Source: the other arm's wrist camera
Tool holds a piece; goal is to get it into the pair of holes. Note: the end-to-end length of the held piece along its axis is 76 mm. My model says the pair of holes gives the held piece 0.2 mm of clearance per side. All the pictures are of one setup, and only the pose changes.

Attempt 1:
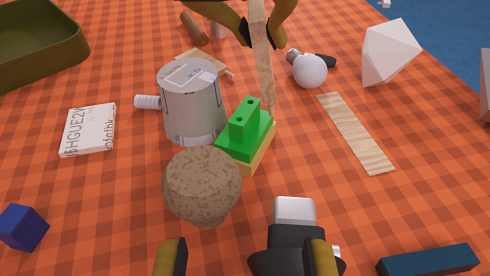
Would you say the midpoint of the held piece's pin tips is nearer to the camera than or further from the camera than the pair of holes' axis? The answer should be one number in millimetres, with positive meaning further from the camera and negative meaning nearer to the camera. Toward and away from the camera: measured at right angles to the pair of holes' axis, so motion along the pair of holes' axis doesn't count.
-8
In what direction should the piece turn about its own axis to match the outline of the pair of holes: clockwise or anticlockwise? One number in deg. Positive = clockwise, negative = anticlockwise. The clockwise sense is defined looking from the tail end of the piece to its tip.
23.9
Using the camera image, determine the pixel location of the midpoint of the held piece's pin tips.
[271, 104]
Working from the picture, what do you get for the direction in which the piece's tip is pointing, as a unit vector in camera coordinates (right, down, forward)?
[0.18, 0.63, 0.75]

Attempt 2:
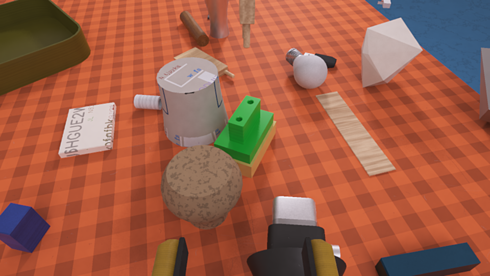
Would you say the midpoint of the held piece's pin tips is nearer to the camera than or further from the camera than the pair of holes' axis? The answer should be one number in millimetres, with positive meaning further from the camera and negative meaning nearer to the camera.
7
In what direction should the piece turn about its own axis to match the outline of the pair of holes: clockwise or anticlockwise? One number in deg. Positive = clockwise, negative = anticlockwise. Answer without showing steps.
26.4
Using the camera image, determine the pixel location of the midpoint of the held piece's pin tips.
[245, 42]
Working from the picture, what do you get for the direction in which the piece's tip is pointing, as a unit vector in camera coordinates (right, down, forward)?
[-0.01, 0.84, 0.54]

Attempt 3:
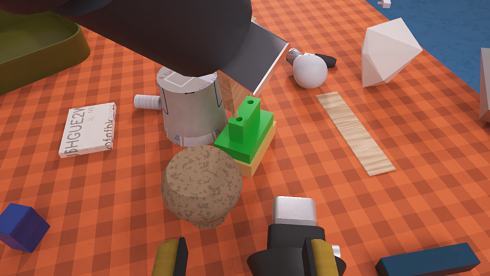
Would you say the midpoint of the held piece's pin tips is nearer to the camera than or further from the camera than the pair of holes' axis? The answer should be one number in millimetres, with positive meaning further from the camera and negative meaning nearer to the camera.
-1
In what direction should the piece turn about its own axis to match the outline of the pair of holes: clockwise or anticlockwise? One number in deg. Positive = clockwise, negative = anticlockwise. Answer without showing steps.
-5.9
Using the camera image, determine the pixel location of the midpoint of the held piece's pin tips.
[242, 104]
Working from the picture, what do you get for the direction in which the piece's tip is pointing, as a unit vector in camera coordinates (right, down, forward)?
[0.05, 0.41, 0.91]
